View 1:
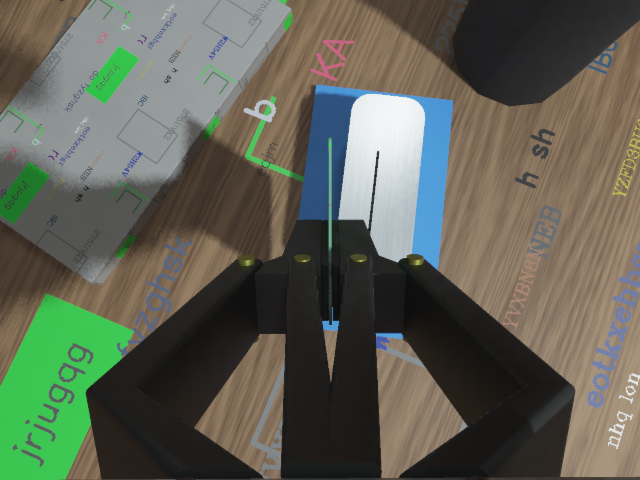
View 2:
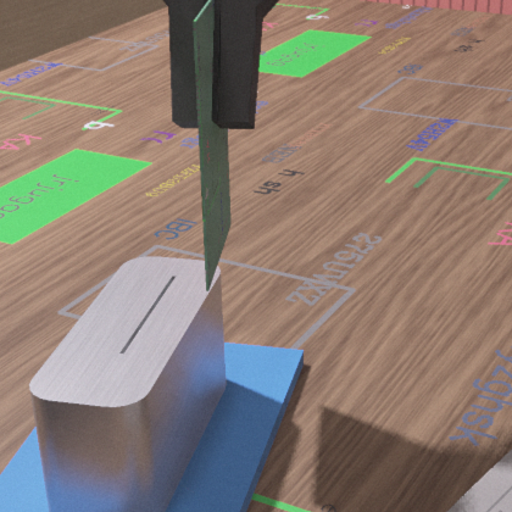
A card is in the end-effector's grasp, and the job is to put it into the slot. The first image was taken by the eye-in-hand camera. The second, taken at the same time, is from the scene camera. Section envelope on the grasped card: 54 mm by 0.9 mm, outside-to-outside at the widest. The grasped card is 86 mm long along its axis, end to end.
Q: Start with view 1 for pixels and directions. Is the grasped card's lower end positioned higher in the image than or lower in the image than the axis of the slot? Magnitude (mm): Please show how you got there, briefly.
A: Leading end at (330, 253), slot at (372, 204)
Gap along the axis ≈ 9.2 mm
Pushed straight in, it lands at (330, 255)
Its miss has a component of 51.2 px toward the bottom of the picture
Scale that way ≈ 2.05 px/mm
Offset = 51.2 / 2.05 = 25.0 mm
Answer: Lower, 25.0 mm
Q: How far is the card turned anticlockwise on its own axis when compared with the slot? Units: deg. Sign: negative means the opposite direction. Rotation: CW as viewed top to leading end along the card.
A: +7
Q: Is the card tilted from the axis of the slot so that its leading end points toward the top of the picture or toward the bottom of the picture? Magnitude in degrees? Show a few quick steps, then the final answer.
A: Leading end at (330, 253)
50 mm back along its center line: (330, 242)
If it were straight, that would be at (331, 240)
The difference has a component of 2.0 px toward the bottom of the picture
At about 2.77 px/mm, that's 2.0 / 2.77 = 0.7 mm
Its top leans asin(0.7 / 50) = 1° that way, so its leading end points toward the top of the picture
Answer: Up, 1 degree
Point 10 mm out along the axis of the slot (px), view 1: (374, 200)
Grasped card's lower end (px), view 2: (219, 256)
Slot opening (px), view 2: (149, 312)
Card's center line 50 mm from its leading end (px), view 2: (213, 115)
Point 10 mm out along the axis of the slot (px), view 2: (147, 285)
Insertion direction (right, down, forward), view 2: [0.02, 0.87, 0.49]
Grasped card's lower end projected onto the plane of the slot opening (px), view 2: (220, 280)
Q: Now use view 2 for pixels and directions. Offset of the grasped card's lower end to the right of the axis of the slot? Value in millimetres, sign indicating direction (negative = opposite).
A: +24.8
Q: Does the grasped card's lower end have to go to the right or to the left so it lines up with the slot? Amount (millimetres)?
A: Left, 24.8 mm
